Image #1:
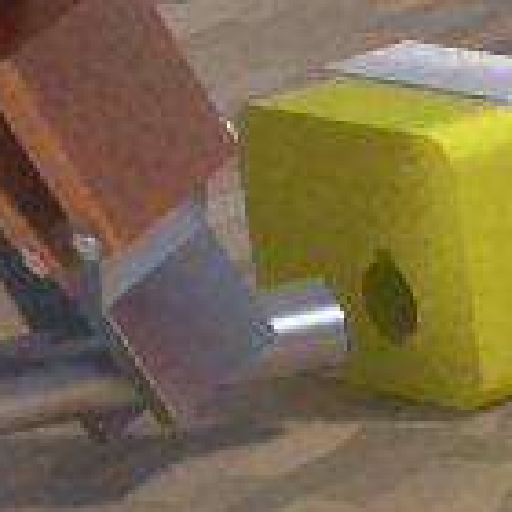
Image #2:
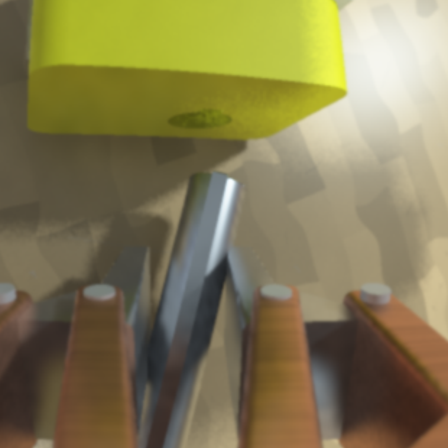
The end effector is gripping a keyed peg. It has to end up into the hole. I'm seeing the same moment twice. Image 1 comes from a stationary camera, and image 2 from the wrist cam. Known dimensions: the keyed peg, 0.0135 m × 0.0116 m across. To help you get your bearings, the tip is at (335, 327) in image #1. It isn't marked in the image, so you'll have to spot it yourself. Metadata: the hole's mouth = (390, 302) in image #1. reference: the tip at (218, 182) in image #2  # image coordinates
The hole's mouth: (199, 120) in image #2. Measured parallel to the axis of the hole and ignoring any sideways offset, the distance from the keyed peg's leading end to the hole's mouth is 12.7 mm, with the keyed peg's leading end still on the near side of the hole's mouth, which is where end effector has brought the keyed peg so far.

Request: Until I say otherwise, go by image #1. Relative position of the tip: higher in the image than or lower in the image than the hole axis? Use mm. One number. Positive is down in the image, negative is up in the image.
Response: 0.8
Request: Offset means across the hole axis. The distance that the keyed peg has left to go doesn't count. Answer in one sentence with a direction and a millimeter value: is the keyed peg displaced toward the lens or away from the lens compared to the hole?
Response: It is displaced 3.3 mm toward the lens.
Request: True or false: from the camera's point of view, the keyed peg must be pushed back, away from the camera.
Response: True
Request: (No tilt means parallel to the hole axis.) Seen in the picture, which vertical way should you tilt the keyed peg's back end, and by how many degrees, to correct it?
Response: Down, 7°
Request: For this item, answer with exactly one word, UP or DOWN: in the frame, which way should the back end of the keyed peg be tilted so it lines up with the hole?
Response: DOWN
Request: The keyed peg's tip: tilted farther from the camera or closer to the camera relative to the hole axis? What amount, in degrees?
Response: 15 degrees closer
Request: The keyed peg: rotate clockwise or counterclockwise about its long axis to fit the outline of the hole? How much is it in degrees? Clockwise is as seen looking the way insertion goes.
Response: 17 degrees clockwise
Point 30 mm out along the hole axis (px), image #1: (225, 358)
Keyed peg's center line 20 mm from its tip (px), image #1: (204, 353)
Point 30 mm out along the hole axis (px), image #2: (204, 268)
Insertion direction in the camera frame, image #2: [-0.03, -1.00, 0.06]
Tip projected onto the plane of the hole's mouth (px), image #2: (216, 121)
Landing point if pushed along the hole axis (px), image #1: (403, 303)
